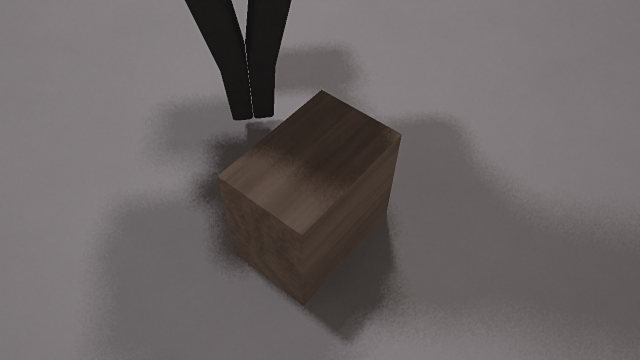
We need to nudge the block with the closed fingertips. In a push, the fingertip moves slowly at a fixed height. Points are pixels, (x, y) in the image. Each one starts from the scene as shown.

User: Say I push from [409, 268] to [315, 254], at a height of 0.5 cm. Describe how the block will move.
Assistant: It slides, and turns clockwise by about 35° (seen from above).

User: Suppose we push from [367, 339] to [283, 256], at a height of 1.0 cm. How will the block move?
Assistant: It slides, and turns clockwise by about 40° (seen from above).

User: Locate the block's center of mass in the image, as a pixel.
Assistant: [312, 197]

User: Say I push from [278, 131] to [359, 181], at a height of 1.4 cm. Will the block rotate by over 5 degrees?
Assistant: Yes.

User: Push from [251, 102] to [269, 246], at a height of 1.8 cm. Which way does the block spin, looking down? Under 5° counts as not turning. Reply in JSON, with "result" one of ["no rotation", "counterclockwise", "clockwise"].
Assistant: {"result": "counterclockwise"}

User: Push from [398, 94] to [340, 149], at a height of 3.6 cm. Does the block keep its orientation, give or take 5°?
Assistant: Yes
